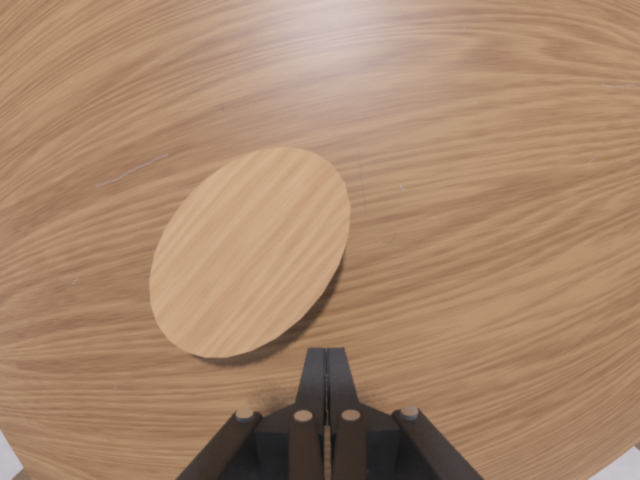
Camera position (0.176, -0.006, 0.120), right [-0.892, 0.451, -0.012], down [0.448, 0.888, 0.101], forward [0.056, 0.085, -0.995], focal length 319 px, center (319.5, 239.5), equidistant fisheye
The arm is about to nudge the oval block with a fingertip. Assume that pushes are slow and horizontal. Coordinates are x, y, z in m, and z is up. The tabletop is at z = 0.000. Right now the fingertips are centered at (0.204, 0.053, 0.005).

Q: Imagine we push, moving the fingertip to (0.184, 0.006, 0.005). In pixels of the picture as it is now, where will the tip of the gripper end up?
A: (318, 248)

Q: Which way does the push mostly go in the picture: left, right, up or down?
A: up

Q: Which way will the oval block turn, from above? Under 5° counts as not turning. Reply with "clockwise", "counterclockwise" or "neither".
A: counterclockwise

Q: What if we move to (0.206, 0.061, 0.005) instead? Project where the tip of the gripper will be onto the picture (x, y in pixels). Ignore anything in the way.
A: (331, 388)
